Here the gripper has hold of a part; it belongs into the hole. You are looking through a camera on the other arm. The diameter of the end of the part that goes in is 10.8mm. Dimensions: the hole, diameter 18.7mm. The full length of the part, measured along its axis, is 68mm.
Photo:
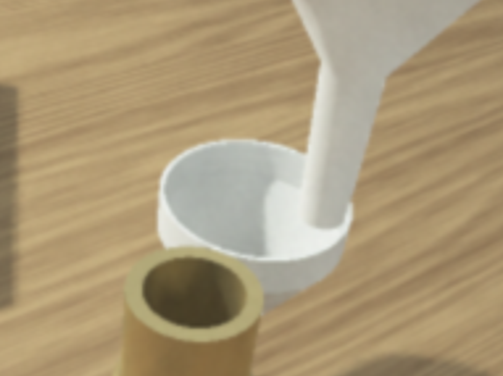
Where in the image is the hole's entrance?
[194, 291]
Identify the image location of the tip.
[321, 214]
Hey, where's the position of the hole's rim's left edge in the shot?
[142, 282]
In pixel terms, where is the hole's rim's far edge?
[202, 258]
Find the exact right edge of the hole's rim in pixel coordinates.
[246, 300]
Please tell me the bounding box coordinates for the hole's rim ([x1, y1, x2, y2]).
[142, 257, 247, 328]
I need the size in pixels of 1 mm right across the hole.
5.7
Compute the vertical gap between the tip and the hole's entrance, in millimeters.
11 mm
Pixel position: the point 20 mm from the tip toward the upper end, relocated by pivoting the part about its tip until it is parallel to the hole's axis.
[343, 120]
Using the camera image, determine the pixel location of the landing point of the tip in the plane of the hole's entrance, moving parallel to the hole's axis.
[311, 259]
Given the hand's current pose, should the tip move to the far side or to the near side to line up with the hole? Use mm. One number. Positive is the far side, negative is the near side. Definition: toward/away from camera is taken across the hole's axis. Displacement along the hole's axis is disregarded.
-15
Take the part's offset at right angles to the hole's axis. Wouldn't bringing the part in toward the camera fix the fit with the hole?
Yes
